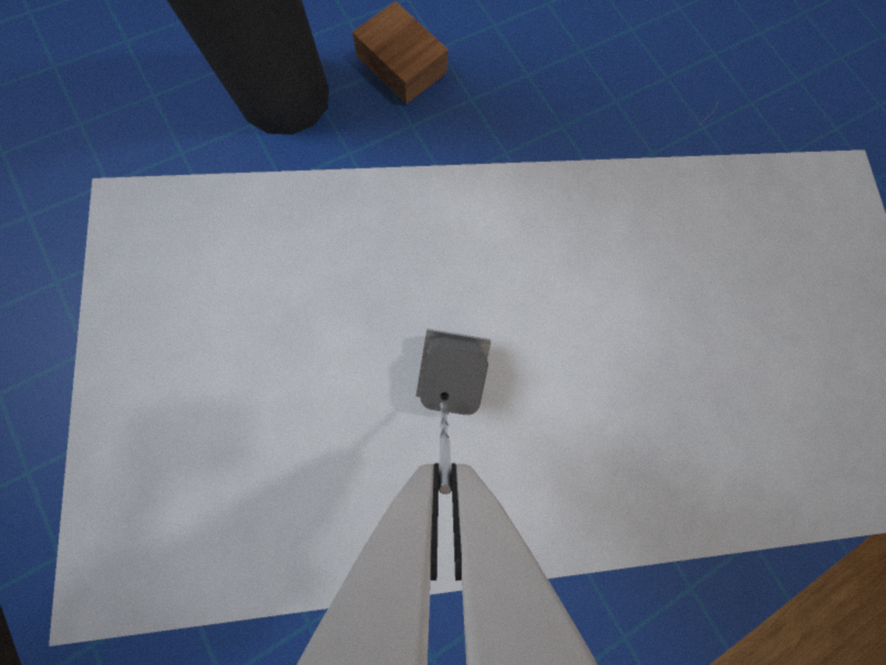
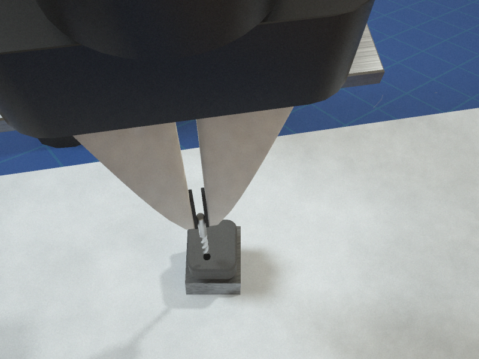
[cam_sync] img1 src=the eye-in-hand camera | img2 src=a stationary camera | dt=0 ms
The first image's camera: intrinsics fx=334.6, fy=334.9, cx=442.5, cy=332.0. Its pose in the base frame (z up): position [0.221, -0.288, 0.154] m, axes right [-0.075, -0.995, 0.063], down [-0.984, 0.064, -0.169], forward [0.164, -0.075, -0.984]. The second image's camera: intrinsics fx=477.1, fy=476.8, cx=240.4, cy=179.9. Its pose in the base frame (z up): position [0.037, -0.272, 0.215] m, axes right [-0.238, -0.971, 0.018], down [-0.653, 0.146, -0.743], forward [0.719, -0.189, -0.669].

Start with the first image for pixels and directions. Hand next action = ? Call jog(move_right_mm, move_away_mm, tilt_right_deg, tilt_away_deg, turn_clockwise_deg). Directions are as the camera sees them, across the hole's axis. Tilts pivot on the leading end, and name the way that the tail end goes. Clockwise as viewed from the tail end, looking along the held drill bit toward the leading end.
jog(0.1, 0.0, 0, 0, 0)
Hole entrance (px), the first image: (444,396)
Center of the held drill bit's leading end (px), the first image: (444,404)
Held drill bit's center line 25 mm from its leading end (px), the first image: (444,431)
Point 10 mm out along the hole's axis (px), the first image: (444,405)
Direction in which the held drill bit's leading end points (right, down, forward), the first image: [0.00, -0.22, 0.98]
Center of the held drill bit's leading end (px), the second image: (206,252)
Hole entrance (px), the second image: (206,256)
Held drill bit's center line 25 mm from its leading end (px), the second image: (203,238)
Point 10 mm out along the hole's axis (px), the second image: (206,251)
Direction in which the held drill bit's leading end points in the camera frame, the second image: [-0.02, 0.43, 0.90]
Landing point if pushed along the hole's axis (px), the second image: (206,256)
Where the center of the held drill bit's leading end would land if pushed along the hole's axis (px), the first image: (444,396)

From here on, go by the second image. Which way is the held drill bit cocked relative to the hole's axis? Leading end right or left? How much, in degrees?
0°
